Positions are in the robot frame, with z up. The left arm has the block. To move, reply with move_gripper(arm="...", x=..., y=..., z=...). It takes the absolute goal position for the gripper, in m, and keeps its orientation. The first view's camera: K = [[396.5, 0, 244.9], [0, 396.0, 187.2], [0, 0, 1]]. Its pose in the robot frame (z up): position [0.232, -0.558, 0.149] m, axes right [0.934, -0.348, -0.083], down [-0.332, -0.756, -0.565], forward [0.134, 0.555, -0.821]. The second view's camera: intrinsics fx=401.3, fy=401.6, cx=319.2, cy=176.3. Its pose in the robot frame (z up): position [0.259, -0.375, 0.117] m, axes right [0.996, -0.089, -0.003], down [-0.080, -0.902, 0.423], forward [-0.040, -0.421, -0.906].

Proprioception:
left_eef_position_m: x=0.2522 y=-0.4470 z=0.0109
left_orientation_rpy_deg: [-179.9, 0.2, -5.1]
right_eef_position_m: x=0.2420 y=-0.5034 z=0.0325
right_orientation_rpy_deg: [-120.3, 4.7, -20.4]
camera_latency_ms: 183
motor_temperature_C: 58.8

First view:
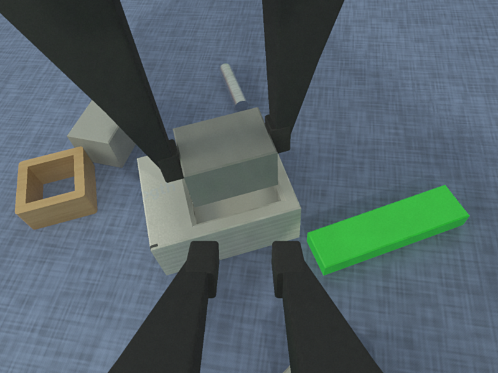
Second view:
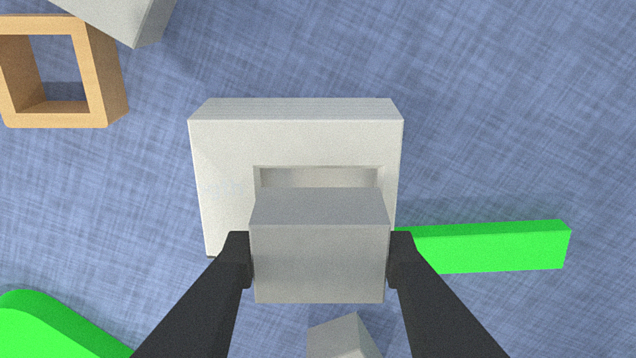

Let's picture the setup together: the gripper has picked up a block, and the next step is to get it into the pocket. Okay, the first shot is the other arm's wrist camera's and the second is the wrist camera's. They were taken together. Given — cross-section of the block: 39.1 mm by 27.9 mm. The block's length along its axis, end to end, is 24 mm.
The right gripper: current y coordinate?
-0.5034
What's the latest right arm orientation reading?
[-120.3, 4.7, -20.4]
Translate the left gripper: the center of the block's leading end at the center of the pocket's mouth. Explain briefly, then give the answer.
Now at x=0.2522 y=-0.4470 z=0.0109
Move by x=-0.0003 y=0.0001 z=-0.0095
x: 0.2522 - 0.0003 = 0.2519
y: -0.4470 + 0.0001 = -0.4469
z: 0.0109 - 0.0095 = 0.0014
Answer: move_gripper(arm="left", x=0.2519, y=-0.4469, z=0.0014)
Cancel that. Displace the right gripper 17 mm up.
move_gripper(arm="right", x=0.2420, y=-0.5034, z=0.0495)
